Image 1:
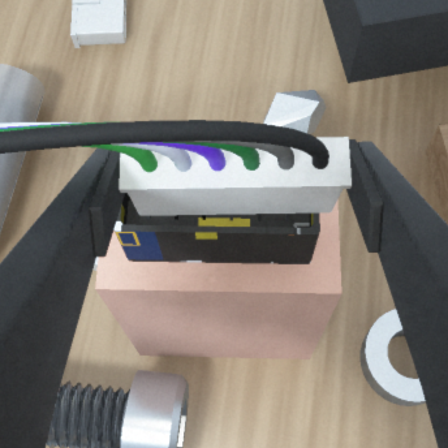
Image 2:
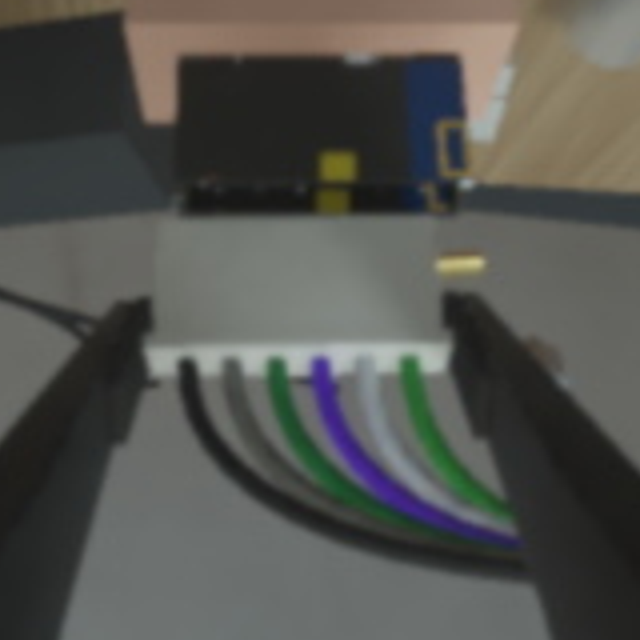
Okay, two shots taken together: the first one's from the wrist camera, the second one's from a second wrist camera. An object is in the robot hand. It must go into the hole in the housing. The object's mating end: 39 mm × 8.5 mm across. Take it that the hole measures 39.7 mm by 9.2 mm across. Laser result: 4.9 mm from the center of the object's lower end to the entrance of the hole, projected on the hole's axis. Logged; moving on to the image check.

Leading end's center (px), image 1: [234, 194]
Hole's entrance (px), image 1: [216, 205]
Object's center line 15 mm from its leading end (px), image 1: [234, 172]
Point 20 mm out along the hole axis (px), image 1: [213, 165]
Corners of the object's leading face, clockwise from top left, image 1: [138, 175], [330, 172], [332, 213], [137, 216]
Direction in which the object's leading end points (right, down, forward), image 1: [0.02, 0.31, 0.95]
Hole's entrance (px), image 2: [321, 199]
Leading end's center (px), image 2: [296, 231]
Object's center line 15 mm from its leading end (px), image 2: [297, 324]
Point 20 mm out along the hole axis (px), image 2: [325, 328]
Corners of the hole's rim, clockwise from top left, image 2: [183, 185], [463, 184], [451, 213], [187, 214]
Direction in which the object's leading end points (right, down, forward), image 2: [0.00, -0.89, 0.45]
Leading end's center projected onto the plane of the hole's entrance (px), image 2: [295, 201]
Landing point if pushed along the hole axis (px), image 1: [235, 202]

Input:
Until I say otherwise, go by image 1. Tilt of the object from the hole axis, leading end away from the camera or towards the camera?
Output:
Away

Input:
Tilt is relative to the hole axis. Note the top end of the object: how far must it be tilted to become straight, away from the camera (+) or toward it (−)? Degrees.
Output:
7°

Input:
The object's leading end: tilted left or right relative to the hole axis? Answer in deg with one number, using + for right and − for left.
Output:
0

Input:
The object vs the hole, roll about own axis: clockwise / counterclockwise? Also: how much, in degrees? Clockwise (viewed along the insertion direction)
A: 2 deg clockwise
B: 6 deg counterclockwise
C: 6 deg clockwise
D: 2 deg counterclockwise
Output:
D

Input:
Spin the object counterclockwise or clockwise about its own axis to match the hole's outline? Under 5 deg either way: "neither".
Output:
neither

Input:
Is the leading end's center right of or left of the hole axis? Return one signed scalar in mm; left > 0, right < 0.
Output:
-3.8

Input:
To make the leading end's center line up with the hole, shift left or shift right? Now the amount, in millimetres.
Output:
3.8 mm left

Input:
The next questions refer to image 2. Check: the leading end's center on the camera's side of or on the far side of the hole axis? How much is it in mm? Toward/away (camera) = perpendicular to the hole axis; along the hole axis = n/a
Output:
0.4 mm to the far side

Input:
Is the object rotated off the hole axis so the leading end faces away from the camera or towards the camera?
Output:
Away

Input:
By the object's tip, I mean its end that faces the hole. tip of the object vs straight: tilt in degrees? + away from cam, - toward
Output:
+7°
